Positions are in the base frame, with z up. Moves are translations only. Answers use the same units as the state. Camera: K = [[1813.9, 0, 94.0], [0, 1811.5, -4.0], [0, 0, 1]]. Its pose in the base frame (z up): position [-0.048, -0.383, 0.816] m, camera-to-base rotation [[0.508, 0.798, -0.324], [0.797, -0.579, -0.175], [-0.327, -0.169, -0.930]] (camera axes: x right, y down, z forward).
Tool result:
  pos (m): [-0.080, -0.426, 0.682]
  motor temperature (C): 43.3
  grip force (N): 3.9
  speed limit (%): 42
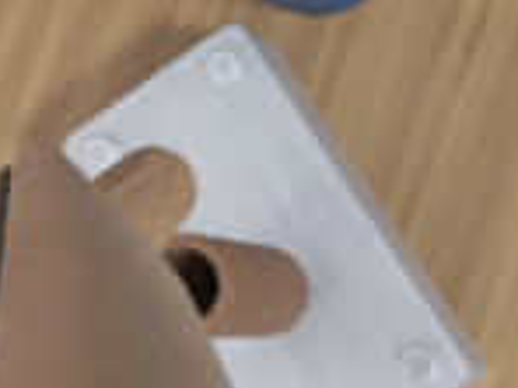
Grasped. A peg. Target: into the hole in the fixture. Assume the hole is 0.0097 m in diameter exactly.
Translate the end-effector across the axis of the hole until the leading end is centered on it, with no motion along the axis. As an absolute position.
[-0.078, -0.439, 0.682]
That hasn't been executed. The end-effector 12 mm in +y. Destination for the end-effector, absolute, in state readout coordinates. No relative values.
[-0.080, -0.414, 0.682]
